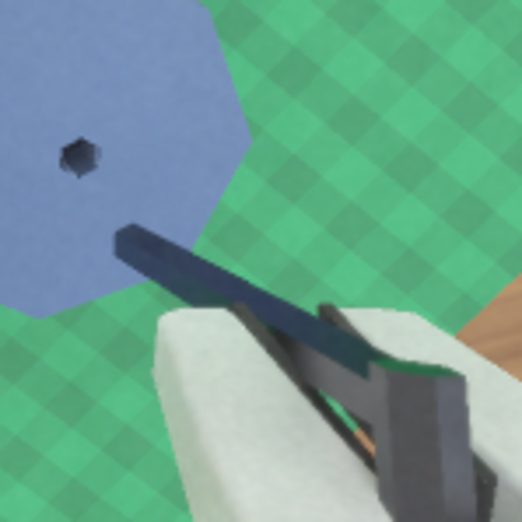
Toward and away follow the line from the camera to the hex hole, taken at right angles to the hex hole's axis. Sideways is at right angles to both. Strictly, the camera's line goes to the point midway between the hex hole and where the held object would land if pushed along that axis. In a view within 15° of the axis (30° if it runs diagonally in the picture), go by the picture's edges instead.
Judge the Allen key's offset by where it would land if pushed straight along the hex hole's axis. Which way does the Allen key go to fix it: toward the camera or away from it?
Toward the camera, 2.8 mm.

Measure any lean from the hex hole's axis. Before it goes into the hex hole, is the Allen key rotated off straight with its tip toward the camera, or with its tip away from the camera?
It's rotated with its tip away from the camera.

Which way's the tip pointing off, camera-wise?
Away from the camera.
